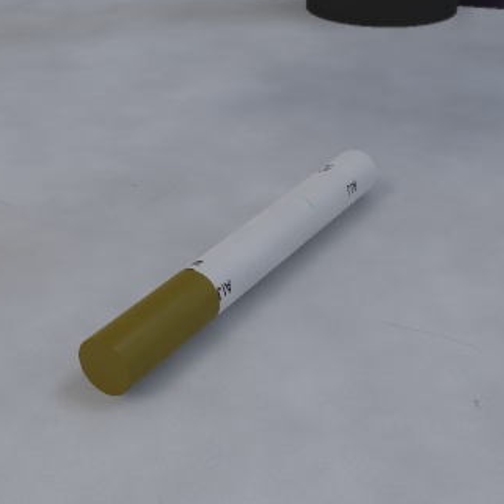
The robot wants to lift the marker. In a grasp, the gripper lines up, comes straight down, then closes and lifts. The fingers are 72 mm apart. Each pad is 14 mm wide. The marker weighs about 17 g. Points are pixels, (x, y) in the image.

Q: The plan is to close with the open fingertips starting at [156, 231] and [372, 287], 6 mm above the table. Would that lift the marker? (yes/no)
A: yes
